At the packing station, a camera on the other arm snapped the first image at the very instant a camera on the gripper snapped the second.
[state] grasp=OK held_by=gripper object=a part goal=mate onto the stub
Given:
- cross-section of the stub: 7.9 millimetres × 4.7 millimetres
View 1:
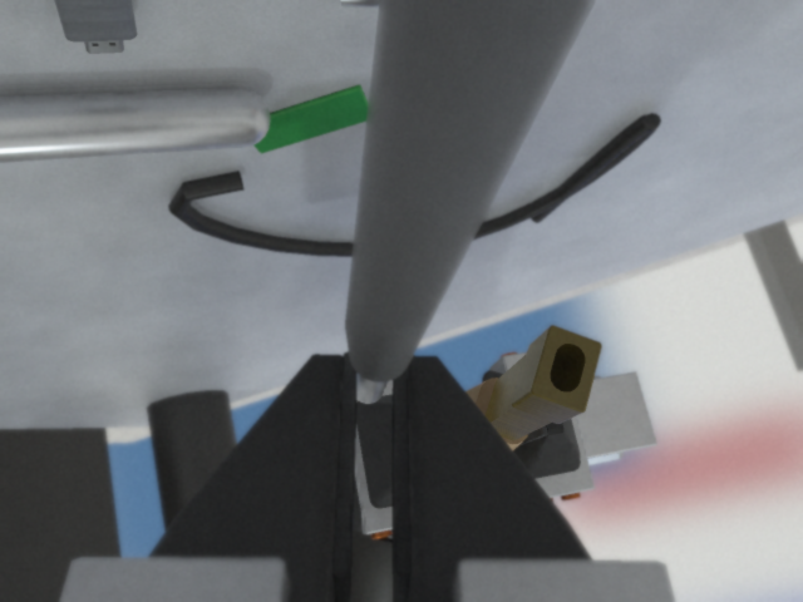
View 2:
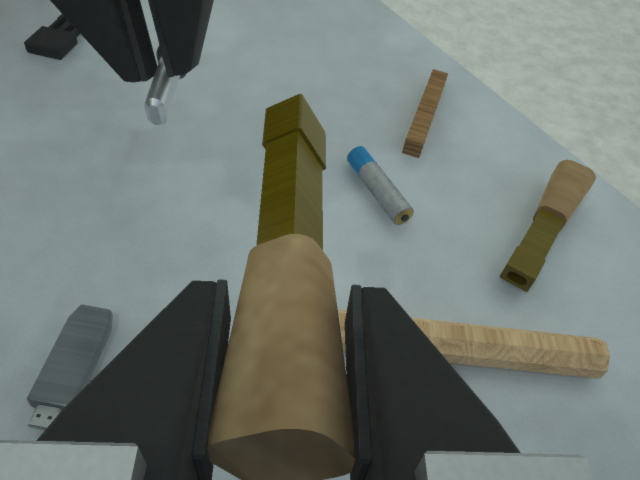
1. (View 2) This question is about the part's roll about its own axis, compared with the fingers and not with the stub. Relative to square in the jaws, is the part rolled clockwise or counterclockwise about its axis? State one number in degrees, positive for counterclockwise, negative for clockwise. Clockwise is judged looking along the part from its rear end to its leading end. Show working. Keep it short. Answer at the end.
Across its leading end, its midline runs from (278, 128) to (314, 113)
Square in the fingers, that would run from (275, 120) to (316, 122)
So it's rolled about 30° counterclockwise
Answer: 30
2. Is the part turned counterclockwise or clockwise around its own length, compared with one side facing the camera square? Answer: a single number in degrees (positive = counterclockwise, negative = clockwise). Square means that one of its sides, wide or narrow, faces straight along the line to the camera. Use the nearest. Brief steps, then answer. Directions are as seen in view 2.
Across its leading end, its midline runs from (278, 128) to (314, 113)
Square to the camera, that would run from (275, 120) to (316, 122)
So it's rolled about 30° counterclockwise
Answer: 30
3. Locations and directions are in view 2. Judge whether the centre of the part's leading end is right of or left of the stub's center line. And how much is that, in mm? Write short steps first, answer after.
Leading end at (296, 121), stub at (154, 115)
Gap along the axis ≈ 3.3 mm
Pushed straight on, it lands at (296, 112)
Its miss has a component of 139.0 px right
Scale that way ≈ 4.41 px/mm
Offset = 139.0 / 4.41 = 31.5 mm
Answer: right, 31.5 mm
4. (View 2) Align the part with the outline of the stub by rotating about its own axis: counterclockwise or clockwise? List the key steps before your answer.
Across its leading end, its midline runs from (278, 128) to (314, 113)
Matched to the stub, that would run from (275, 120) to (316, 121)
So it's rolled about 29° counterclockwise
Answer: clockwise
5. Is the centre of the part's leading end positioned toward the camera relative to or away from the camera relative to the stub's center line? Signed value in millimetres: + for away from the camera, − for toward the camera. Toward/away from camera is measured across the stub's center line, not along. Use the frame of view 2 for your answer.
-9.5
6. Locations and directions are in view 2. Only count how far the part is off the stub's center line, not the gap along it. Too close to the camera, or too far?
Too close.
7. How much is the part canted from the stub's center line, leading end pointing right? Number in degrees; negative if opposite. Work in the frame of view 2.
0
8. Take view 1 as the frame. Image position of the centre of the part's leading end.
(567, 367)
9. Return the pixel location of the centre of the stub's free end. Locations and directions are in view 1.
(366, 379)
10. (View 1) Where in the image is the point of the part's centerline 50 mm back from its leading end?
(495, 416)
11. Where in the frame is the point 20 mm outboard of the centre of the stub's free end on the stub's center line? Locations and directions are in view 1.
(359, 402)
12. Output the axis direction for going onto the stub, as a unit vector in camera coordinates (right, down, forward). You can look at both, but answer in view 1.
[0.10, -0.31, -0.94]
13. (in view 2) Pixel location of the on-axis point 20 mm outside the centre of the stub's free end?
(136, 172)
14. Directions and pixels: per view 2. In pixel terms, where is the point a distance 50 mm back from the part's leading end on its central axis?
(288, 301)
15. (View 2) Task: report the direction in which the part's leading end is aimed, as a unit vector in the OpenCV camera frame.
[0.00, -0.75, 0.67]
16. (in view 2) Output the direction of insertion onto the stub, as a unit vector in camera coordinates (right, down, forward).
[0.00, -0.75, 0.67]
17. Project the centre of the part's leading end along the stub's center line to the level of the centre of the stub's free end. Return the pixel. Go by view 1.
(574, 362)
